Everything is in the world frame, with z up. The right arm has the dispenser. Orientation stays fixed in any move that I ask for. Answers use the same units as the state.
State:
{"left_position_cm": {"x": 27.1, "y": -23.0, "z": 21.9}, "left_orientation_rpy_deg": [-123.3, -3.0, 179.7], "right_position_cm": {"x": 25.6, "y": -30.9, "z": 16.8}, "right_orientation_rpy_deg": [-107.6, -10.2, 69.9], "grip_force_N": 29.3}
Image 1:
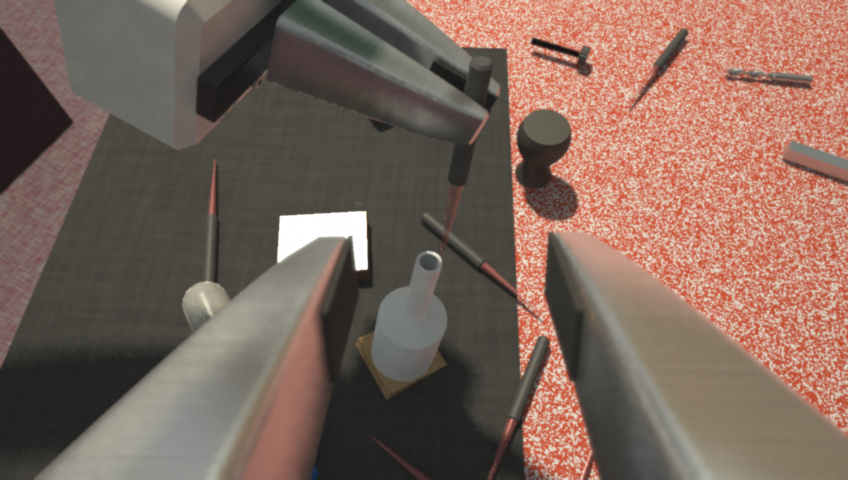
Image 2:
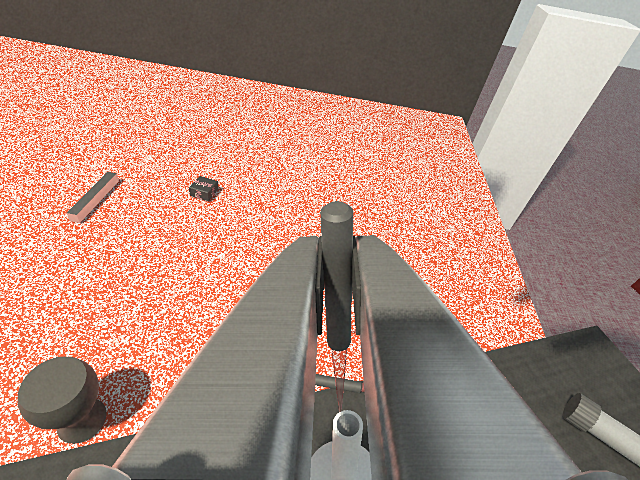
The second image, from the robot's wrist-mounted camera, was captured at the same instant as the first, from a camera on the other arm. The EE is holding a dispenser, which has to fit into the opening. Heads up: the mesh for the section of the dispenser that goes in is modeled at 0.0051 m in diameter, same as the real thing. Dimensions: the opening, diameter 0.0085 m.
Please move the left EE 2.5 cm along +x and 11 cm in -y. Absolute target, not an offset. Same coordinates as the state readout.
{"x": 29.6, "y": -34.0, "z": 21.9}
